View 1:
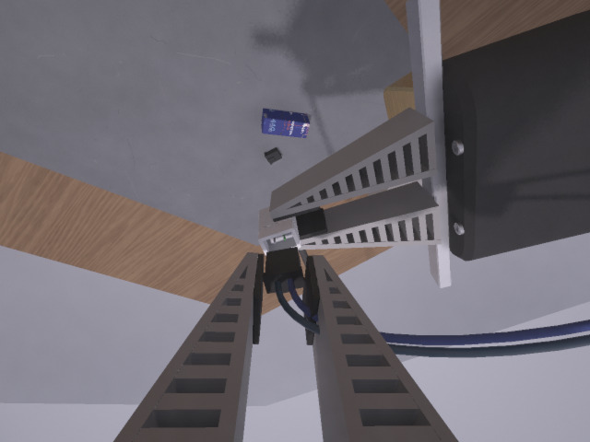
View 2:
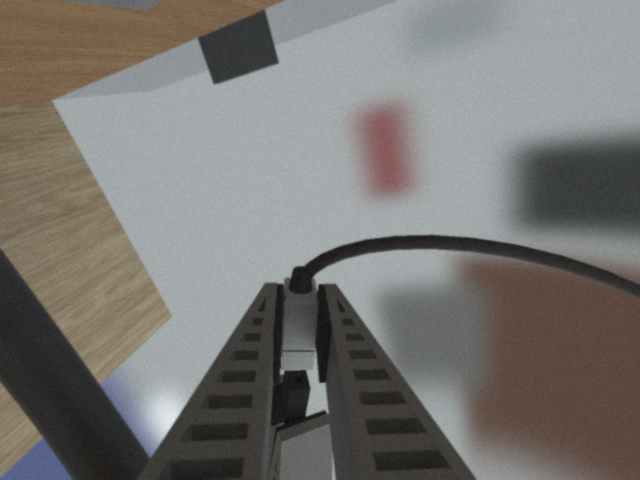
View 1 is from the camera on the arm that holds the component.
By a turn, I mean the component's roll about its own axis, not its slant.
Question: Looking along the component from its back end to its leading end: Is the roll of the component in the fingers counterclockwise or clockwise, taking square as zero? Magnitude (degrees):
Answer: counterclockwise, 15 deg
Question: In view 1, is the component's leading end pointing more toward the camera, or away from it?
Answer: away
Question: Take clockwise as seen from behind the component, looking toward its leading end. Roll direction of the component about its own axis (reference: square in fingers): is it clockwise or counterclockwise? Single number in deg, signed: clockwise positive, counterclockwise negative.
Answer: -15
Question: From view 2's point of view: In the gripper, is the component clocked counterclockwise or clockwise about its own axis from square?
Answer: clockwise
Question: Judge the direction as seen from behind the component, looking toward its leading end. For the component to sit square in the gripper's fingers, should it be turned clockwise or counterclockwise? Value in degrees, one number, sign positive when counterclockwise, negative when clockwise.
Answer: -15
